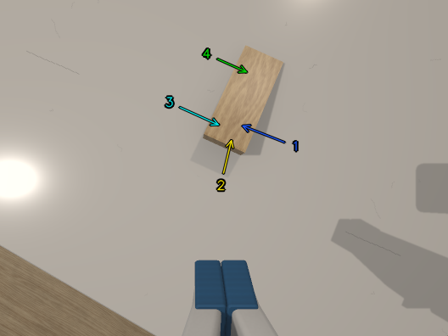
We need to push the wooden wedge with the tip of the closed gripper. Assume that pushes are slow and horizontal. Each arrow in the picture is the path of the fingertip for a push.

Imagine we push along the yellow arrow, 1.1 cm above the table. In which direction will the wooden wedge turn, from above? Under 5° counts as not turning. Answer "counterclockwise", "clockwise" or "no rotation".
no rotation
